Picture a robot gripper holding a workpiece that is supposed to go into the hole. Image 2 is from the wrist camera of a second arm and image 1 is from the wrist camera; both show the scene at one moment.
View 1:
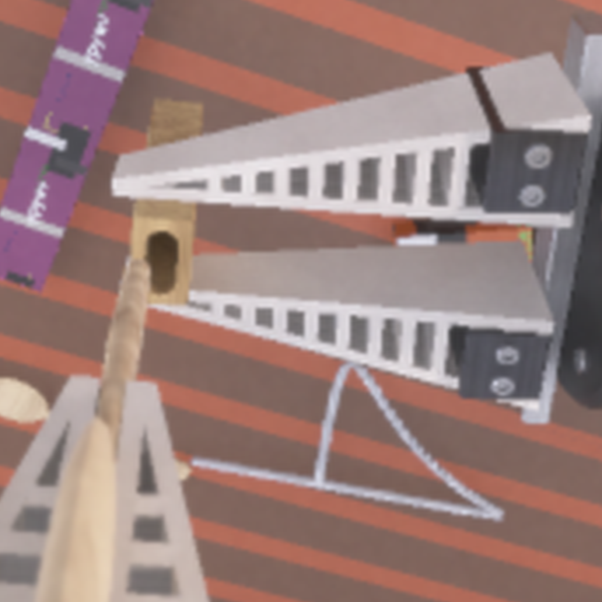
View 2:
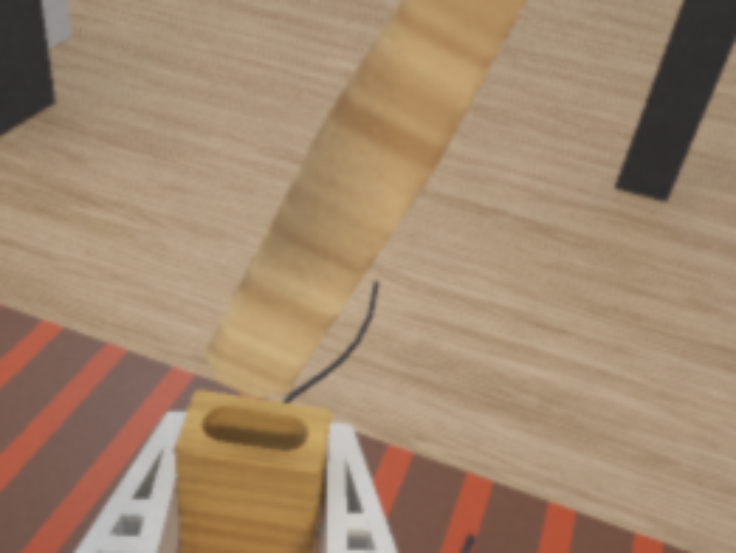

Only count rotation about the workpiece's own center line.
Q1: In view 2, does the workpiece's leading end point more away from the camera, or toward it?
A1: away

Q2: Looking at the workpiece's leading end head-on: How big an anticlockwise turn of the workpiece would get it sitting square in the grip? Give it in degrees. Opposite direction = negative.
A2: 0.0
